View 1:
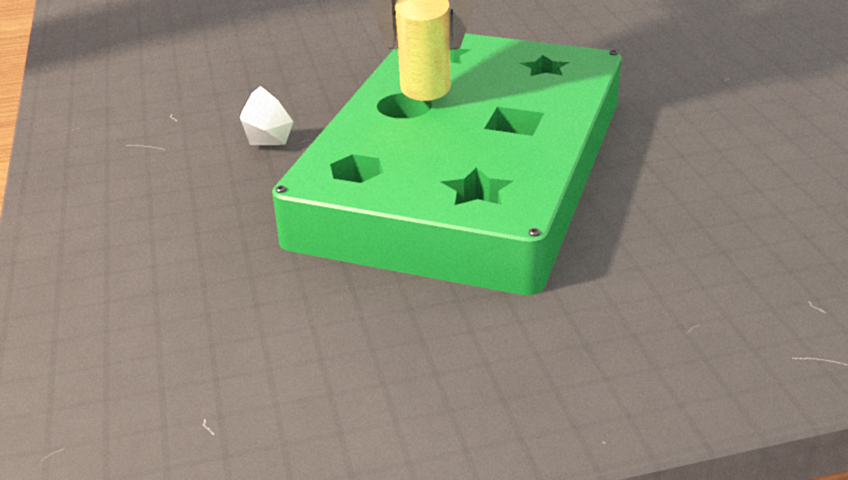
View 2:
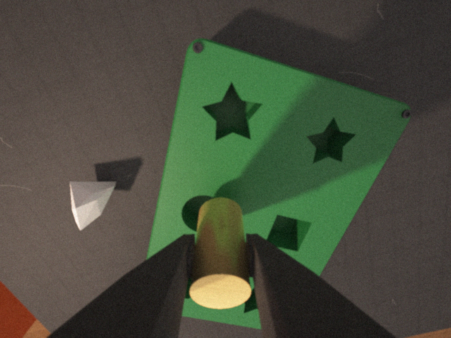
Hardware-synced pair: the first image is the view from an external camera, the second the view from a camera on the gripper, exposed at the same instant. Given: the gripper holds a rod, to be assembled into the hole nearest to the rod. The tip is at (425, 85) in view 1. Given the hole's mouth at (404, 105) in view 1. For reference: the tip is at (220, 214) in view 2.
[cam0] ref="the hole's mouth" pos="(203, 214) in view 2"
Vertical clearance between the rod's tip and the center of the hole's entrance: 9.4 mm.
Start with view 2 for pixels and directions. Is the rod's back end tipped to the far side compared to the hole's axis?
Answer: Yes
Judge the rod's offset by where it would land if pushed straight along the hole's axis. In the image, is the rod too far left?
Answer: No
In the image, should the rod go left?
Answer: Yes
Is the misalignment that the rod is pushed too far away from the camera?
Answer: No
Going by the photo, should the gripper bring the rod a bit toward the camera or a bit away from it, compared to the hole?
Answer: A bit away from the camera, 7.3 mm.
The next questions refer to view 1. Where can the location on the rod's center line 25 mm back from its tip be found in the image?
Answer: (424, 47)
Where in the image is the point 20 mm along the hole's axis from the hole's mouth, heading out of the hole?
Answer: (403, 72)
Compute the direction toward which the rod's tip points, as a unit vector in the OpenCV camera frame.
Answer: [0.04, 0.71, 0.71]
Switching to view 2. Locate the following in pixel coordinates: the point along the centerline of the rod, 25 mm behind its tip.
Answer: (220, 245)
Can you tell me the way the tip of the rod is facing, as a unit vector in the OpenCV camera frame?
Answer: [-0.02, -0.53, 0.85]
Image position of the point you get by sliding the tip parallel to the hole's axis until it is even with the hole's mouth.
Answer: (220, 206)
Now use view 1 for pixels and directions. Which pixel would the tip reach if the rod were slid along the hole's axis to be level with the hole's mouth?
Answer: (426, 100)
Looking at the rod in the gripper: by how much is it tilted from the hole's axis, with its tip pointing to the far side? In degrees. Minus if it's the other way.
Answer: 10
